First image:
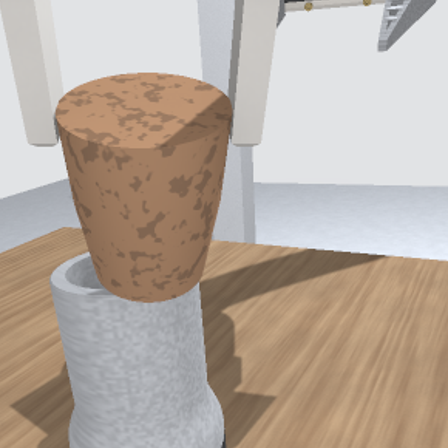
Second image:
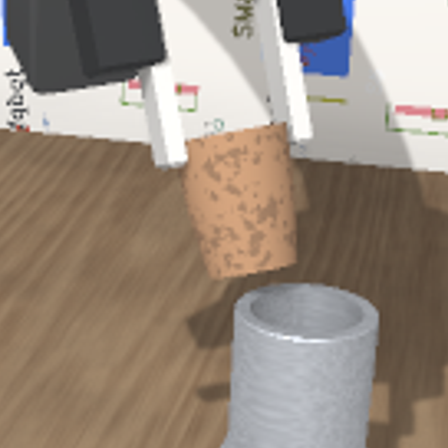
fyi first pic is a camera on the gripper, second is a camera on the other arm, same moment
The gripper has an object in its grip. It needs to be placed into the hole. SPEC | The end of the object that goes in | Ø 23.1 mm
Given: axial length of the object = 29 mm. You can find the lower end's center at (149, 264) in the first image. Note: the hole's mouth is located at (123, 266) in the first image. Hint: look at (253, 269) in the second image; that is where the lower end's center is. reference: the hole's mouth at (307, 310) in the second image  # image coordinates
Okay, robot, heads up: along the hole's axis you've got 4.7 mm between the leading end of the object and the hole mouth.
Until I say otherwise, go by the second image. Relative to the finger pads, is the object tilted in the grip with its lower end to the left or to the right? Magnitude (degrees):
0°
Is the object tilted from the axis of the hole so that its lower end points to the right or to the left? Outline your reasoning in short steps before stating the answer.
Lower end at (253, 269)
20 mm back along its center line: (236, 175)
If it were straight, that would be at (258, 178)
The difference has a component of 22.9 px to the left
At about 4.77 px/mm, that's 22.9 / 4.77 = 4.8 mm
Its rear end leans asin(4.8 / 20) = 14° that way, so its lower end points to the right
Answer: Right
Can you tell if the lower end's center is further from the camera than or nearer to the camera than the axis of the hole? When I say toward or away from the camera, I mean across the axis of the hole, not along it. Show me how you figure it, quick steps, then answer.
The second image: lower end at (253, 269), hole at (307, 310)
The first image: lower end at (149, 264), hole at (123, 266)
Let g be the gap along the axis, d the offset away from the second image's camera, and s the offset to the right in the second image
s ≈ -12.0 mm
In the second image it looks 7.8 mm out along the axis: 0.92 g + 0.39 d + 0.01 s = 7.8
In the first image it looks -0.4 mm out along the axis: 0.94 g - 0.27 d + 0.19 s = -0.4
Solving: g = 4.7 mm, d = 9.3 mm
Answer: Further
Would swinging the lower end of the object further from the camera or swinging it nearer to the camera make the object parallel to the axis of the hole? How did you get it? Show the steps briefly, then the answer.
If it were straight, the object would be seen about 69° from end-on
It's seen about 85° from end-on
Its rear end leans 85 - 69 = 16° further from the camera, so its lower end points nearer to the camera
Answer: Further
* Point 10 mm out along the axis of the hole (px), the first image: (116, 219)
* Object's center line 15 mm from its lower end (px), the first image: (147, 191)
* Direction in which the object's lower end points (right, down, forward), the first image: [0.00, 0.73, 0.69]
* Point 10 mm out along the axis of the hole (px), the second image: (310, 265)
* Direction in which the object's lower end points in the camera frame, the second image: [0.18, 0.96, 0.23]
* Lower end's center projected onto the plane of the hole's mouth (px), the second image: (252, 289)
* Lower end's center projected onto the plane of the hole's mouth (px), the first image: (152, 288)
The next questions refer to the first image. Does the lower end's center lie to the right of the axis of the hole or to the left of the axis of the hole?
Right
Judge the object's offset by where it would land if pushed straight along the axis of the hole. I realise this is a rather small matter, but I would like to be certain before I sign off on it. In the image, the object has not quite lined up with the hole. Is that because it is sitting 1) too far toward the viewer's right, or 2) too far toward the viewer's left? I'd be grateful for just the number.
1
